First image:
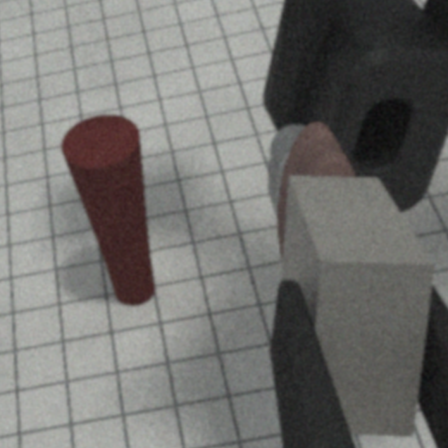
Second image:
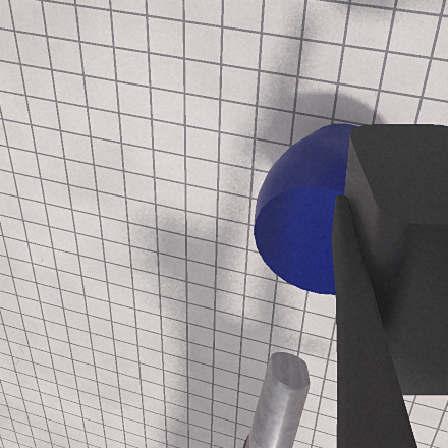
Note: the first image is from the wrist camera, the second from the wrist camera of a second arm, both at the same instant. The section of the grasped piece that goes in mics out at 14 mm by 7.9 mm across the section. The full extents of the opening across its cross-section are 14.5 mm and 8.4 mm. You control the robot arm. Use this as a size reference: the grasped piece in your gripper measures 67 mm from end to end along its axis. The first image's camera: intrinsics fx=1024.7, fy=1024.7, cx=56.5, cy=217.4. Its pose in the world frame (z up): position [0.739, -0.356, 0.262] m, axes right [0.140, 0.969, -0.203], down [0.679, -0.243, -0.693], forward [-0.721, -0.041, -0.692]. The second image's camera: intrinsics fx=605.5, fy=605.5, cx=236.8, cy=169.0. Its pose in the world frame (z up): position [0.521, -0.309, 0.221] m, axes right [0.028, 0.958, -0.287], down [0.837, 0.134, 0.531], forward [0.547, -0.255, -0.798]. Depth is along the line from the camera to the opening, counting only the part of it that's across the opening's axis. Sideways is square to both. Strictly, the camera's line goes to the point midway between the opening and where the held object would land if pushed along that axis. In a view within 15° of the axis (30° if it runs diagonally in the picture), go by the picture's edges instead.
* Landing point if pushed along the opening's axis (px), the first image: (277, 135)
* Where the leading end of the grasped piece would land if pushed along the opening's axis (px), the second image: (291, 334)
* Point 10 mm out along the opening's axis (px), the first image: (406, 169)
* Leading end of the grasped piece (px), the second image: (289, 368)
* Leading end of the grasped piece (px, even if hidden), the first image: (293, 165)
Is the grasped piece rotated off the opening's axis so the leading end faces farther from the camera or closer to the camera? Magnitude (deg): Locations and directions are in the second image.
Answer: 20.6° farther
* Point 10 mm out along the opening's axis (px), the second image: (387, 371)
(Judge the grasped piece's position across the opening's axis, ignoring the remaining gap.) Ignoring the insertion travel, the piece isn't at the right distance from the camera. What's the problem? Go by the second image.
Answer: It's too close to the camera.
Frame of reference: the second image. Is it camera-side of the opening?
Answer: Yes.
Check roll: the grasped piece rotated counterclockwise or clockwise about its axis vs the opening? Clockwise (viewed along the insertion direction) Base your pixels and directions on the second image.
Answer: Counterclockwise
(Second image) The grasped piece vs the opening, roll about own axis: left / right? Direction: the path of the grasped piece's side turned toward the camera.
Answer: Left
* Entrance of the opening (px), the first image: (383, 136)
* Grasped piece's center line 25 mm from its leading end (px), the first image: (313, 215)
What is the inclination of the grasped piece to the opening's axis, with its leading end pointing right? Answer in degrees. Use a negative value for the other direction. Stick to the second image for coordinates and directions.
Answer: 9.4
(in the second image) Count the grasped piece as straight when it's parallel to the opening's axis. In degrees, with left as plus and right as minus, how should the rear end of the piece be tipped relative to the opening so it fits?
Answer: -9.4°
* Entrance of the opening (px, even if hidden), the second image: (393, 333)
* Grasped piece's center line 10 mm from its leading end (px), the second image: (277, 414)
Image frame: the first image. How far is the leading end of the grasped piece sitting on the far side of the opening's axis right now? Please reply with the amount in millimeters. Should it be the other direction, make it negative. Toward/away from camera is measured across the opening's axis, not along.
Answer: -12
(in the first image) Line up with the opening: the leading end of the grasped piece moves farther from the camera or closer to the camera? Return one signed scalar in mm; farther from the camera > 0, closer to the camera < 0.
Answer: 12
